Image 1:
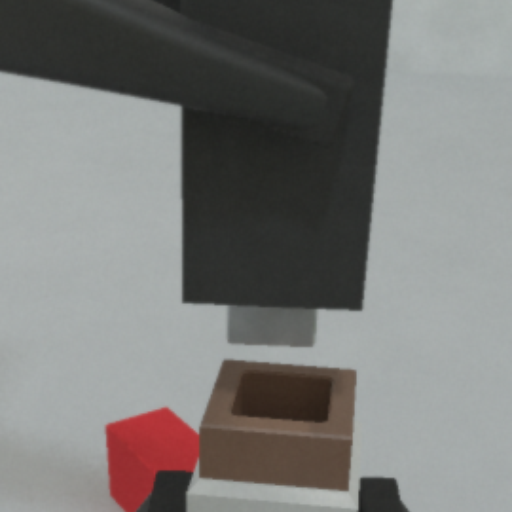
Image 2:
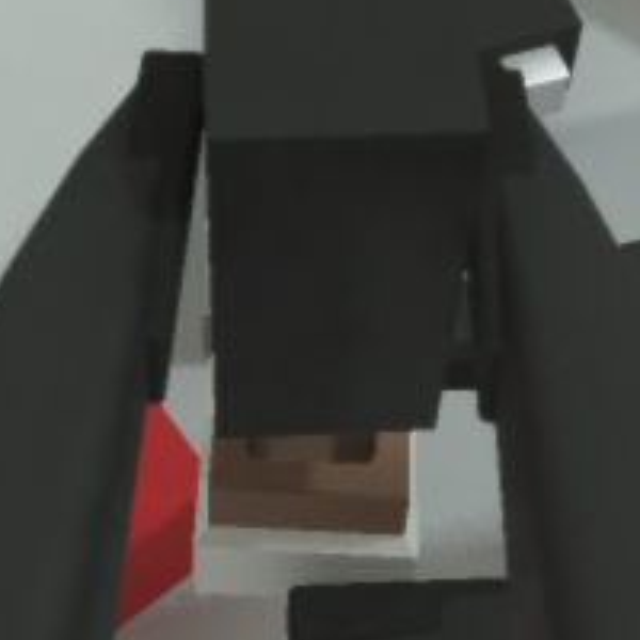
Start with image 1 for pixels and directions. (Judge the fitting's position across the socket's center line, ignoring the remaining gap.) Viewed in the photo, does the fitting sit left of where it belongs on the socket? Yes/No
Yes
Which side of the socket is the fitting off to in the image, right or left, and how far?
Left, 2 mm
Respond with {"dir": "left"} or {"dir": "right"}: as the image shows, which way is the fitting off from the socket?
{"dir": "left"}
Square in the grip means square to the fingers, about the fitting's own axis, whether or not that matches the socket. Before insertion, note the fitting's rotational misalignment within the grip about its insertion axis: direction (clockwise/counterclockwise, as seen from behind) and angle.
Counterclockwise, 6°
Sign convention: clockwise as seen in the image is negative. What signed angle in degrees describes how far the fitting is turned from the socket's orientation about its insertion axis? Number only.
6
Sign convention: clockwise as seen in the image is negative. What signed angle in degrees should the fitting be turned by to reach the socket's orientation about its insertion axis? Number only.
-6
